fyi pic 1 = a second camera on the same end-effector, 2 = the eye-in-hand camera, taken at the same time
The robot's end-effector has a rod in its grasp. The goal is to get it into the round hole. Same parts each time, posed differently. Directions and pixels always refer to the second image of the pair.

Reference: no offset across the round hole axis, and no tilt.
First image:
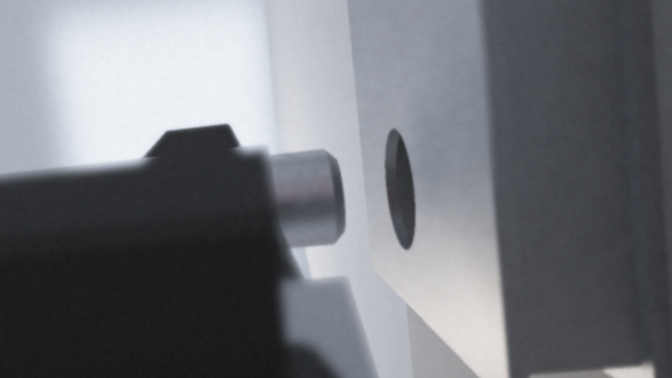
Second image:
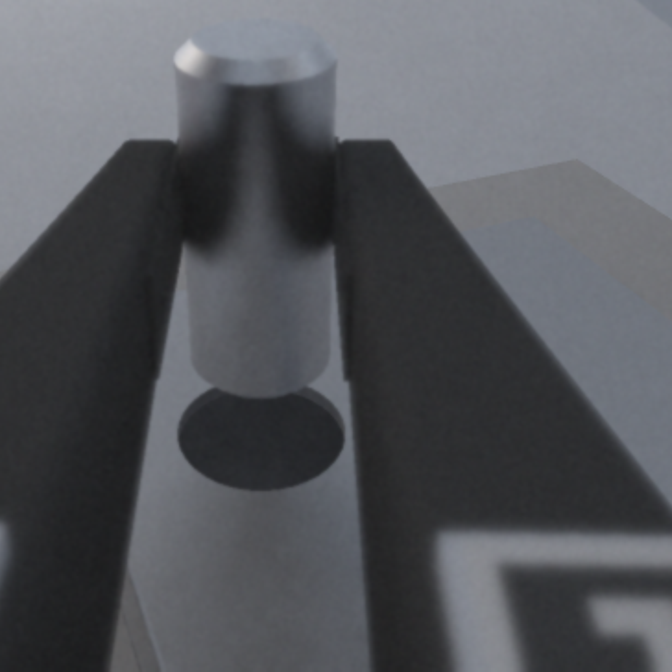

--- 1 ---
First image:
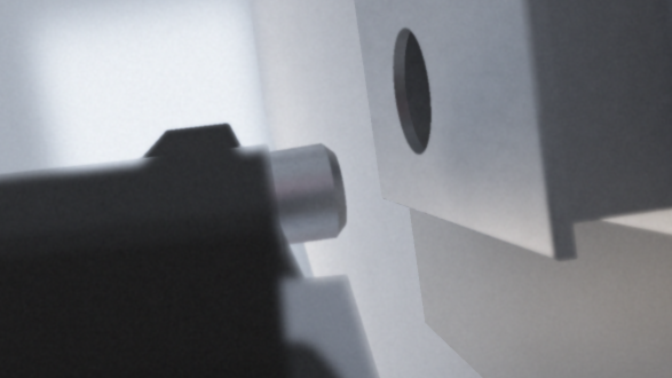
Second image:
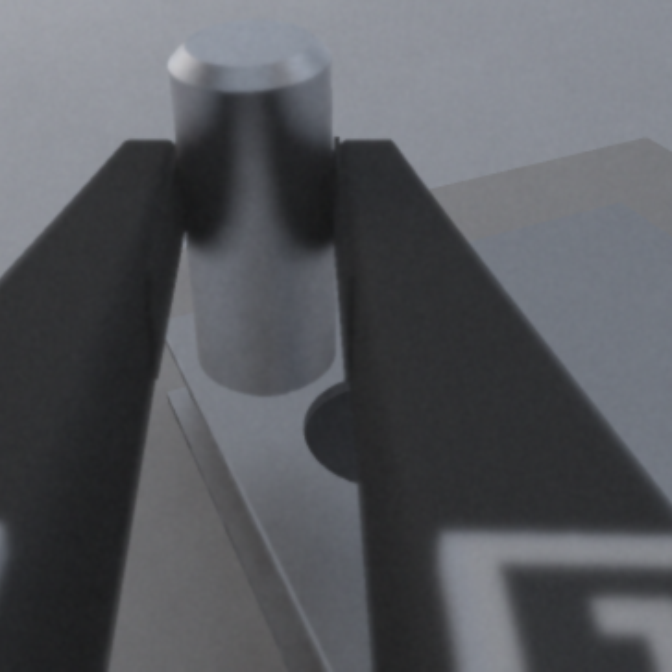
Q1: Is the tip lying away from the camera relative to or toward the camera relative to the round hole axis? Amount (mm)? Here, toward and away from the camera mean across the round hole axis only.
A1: Toward, 3.2 mm

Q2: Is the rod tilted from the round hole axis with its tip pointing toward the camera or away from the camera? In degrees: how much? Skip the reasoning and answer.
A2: 0°

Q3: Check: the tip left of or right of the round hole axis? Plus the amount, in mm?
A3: Left, 15.8 mm

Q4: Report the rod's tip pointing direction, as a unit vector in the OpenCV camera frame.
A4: [0.06, 0.88, 0.47]

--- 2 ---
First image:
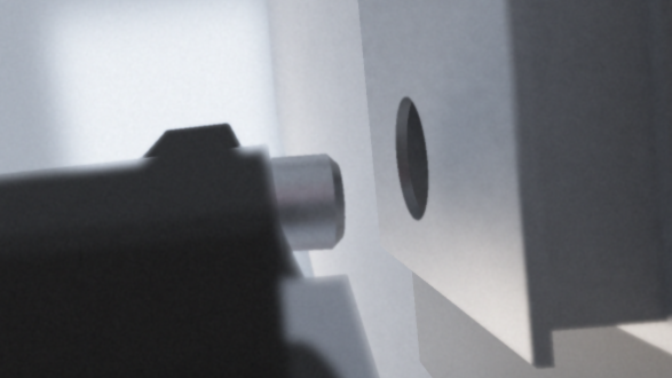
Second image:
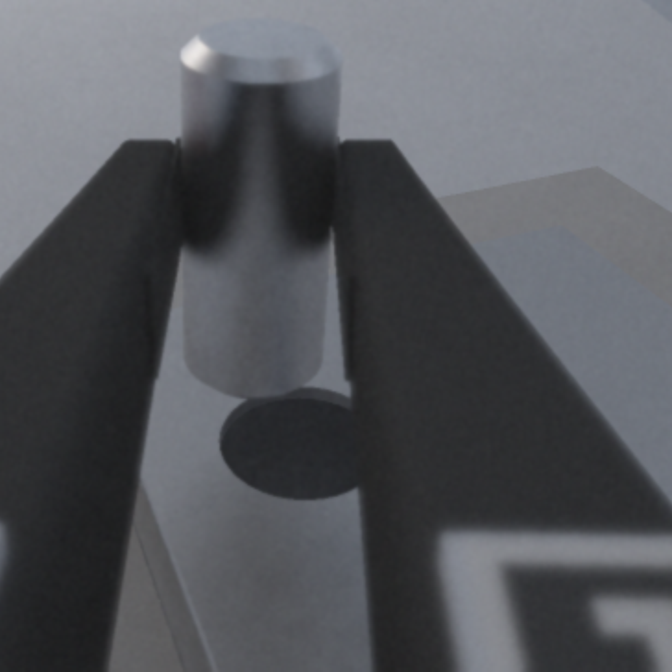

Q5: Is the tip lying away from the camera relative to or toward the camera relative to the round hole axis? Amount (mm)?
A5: Toward, 1.0 mm

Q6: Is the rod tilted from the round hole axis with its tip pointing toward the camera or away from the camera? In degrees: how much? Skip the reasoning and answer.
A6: 0°

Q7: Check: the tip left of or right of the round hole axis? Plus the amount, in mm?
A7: Left, 6.6 mm

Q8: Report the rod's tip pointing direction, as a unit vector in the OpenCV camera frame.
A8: [-0.01, 0.90, 0.44]

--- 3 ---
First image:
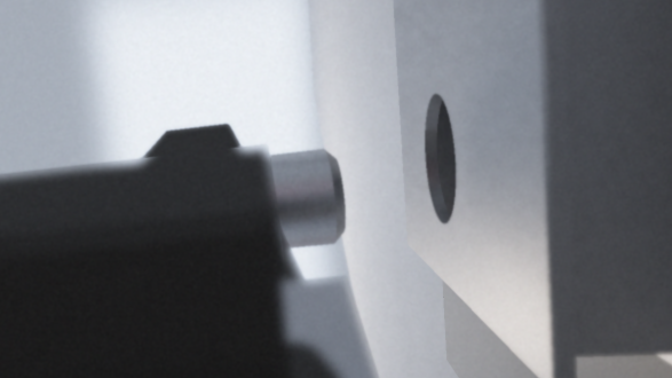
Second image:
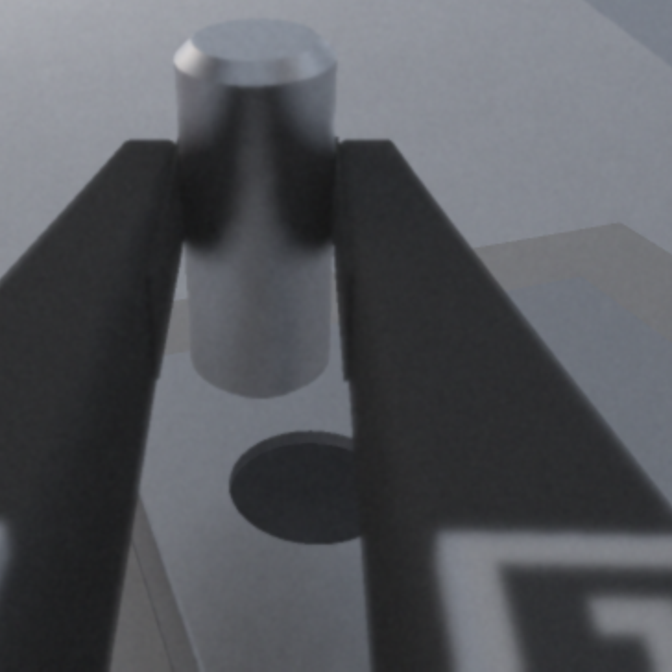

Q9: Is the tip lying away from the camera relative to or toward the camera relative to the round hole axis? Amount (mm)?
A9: Away, 2.7 mm

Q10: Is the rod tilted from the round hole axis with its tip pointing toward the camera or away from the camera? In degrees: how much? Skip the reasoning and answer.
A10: Away, 4°

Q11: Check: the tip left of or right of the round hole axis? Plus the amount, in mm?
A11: Left, 7.1 mm

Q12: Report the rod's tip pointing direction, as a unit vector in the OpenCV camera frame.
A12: [0.03, 0.89, 0.45]

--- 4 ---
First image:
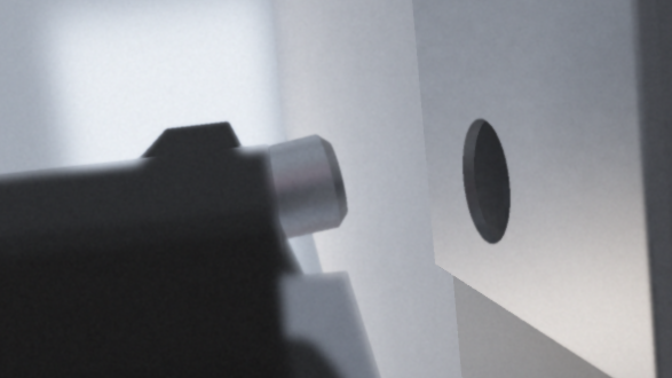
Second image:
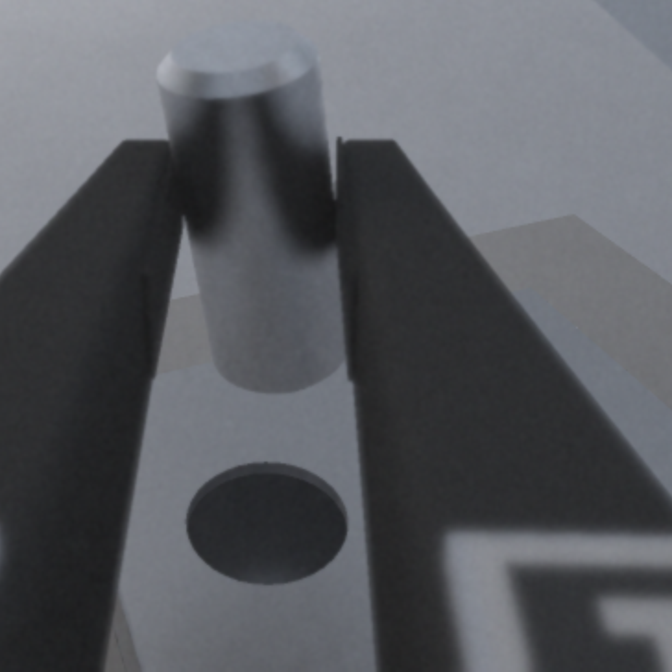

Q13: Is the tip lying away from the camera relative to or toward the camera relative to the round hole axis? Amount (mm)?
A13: Away, 3.2 mm

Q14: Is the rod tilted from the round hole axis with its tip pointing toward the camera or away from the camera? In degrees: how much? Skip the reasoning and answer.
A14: Away, 4°

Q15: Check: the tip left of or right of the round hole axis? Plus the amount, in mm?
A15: Right, 2.3 mm

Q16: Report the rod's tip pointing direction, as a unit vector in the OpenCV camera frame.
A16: [0.14, 0.86, 0.49]
